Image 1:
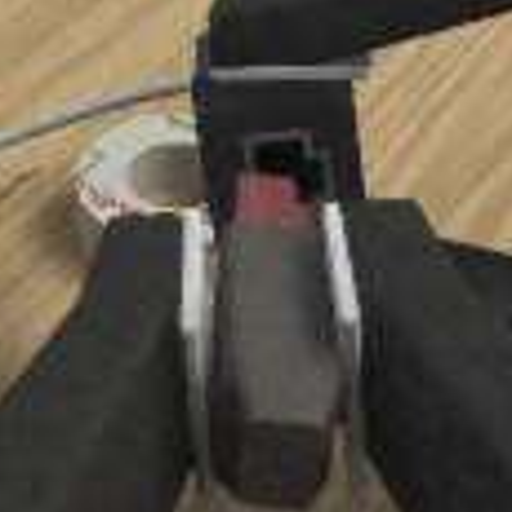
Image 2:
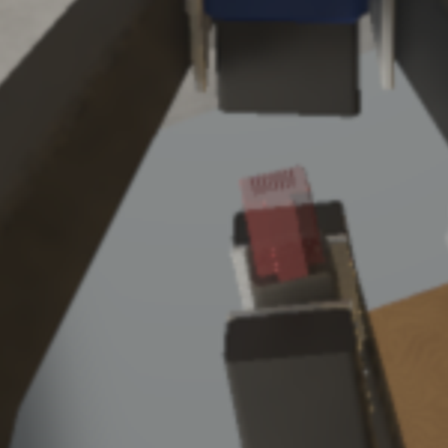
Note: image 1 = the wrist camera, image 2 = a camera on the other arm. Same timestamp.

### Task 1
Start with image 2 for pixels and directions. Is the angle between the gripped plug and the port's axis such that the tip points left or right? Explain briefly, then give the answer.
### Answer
Tip at [273, 183]
20 mm back along its center line: [292, 280]
If it were straight, that would be at [278, 280]
The difference has a component of 14.7 px right
At about 5.67 px/mm, that's 14.7 / 5.67 = 2.6 mm
Its back end leans asin(2.6 / 20) = 7° that way, so its tip points left
Answer: Left

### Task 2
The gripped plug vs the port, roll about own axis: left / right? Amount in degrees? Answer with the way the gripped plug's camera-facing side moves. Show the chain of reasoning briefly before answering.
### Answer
Across its tip, its midline runs from [240, 191] to [306, 176]
Matched to the port, that would run from [240, 185] to [307, 181]
So it's rolled about 14° right
Answer: Right, 14°

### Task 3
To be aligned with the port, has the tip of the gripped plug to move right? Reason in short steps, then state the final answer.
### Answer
Tip at [273, 183], port at [291, 74]
Gap along the axis ≈ 23.2 mm
Pushed straight in, it lands at [268, 63]
Its miss has a component of 23.0 px left
Scale that way ≈ 6.13 px/mm
Offset = 23.0 / 6.13 = 3.8 mm
Answer: Yes

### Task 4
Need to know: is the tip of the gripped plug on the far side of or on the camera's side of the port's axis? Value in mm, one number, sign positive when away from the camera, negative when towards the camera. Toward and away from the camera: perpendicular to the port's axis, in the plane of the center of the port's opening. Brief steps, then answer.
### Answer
Image 2: tip at [273, 183], port at [291, 74]
Image 1: tip at [261, 216], port at [282, 181]
Let g be the gap along the axis, d the offset away from image 2's camera, and s the offset to the right in image 2
s ≈ -3.8 mm
In image 2 it looks 17.6 mm out along the axis: 0.84 g - 0.55 d - 0.01 s = 17.6
In image 1 it looks -3.1 mm across the axis (right is positive): -1.0 d - 0.07 s = -3.1
Solving: g = 23.1 mm, d = 3.4 mm
Answer: 3.4

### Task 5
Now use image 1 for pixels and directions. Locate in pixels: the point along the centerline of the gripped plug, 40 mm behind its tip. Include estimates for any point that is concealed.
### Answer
[275, 415]

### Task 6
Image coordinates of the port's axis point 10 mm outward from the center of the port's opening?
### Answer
[285, 206]

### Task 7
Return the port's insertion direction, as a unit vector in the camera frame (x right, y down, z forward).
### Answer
[0.07, -0.20, 0.98]

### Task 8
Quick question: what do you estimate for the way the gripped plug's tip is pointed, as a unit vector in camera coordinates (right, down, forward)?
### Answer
[0.05, -0.32, 0.94]

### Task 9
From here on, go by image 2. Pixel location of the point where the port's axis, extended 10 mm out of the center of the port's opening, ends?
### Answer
[293, 128]

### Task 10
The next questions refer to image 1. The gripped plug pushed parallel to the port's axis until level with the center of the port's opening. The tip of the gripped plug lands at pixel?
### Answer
[257, 156]

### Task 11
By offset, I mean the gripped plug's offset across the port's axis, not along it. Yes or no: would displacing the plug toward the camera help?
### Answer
No

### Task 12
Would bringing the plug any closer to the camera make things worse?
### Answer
Yes
